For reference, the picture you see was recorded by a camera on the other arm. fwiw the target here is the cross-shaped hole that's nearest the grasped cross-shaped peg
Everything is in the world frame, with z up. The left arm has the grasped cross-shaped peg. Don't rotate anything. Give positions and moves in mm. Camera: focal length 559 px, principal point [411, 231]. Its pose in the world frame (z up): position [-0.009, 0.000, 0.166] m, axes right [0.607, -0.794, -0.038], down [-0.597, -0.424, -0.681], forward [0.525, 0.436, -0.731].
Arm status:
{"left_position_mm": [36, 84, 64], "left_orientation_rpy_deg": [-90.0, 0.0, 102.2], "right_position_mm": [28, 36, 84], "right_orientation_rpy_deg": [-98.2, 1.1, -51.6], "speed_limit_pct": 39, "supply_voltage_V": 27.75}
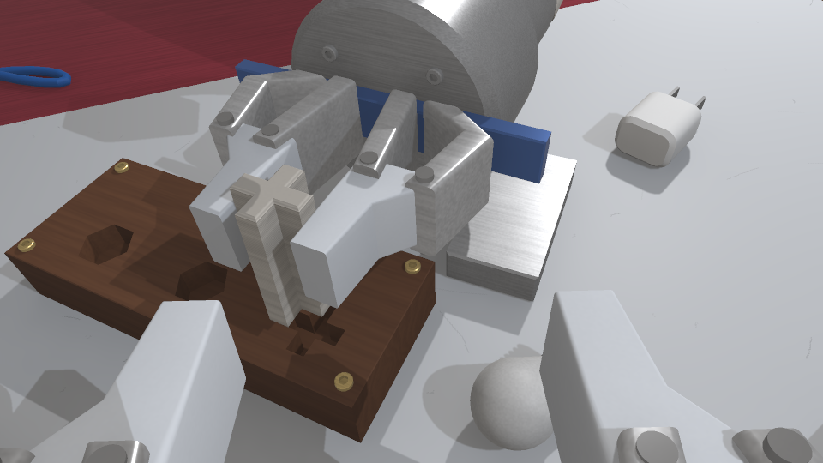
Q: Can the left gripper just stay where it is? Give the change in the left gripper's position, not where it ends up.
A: [0, 0, 0]

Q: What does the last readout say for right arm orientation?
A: [-98.2, 1.1, -51.6]
